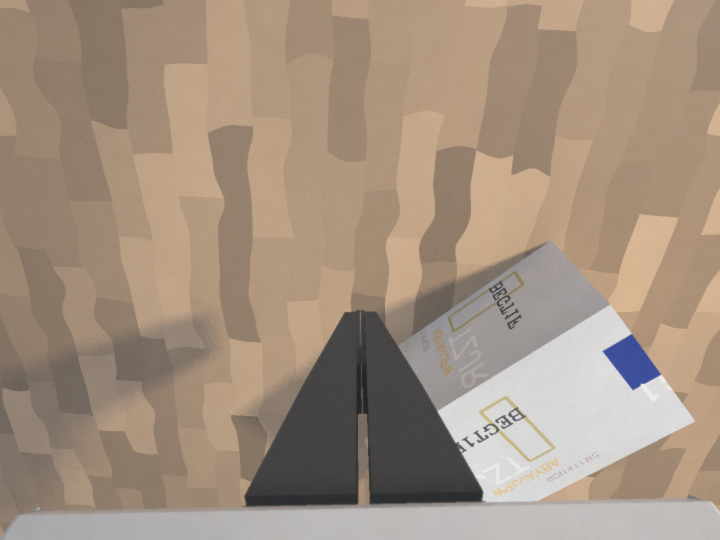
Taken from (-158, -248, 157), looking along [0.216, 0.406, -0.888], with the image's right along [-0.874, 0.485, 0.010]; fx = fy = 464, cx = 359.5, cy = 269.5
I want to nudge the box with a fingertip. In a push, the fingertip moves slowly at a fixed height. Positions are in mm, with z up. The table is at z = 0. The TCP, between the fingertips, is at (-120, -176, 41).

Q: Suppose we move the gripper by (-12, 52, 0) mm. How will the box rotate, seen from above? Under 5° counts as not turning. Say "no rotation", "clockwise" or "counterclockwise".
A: counterclockwise

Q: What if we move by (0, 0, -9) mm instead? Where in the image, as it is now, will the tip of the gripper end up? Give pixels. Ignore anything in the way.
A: (360, 316)

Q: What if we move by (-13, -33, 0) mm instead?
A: (343, 224)
